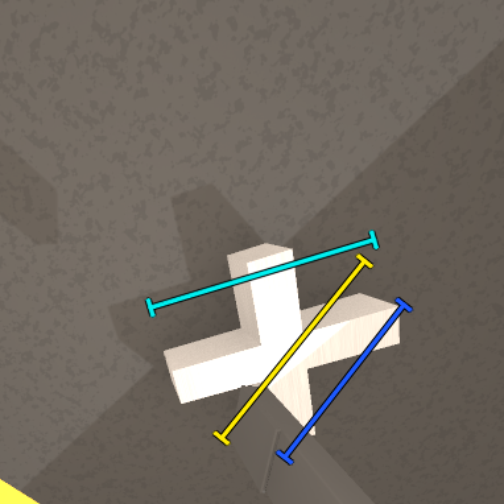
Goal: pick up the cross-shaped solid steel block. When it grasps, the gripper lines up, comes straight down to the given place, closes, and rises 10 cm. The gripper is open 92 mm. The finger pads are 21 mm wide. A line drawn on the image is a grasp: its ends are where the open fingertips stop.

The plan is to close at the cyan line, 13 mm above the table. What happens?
It's held firmly, and lifts cleanly.
